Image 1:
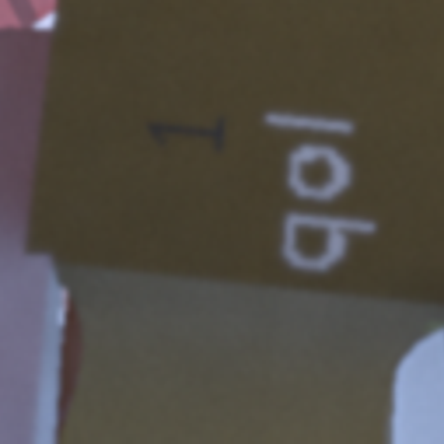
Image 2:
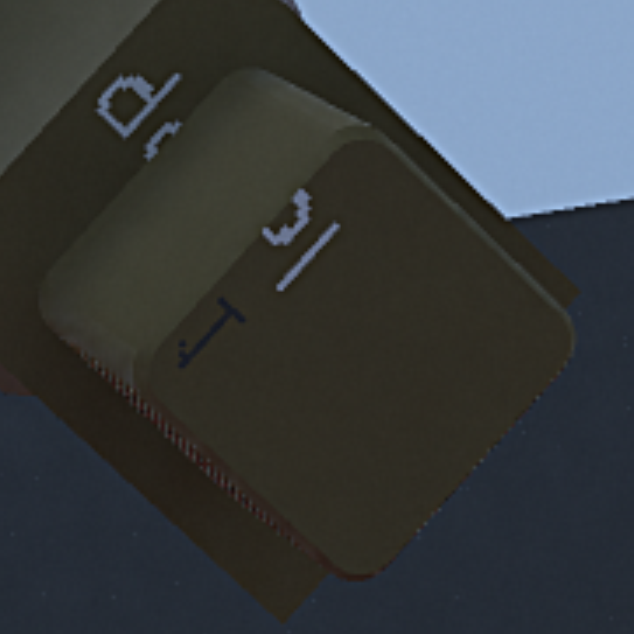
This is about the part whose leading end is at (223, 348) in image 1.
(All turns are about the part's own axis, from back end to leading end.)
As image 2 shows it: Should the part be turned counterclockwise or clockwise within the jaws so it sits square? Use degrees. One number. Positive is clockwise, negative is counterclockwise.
5
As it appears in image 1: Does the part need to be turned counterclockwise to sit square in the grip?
Yes
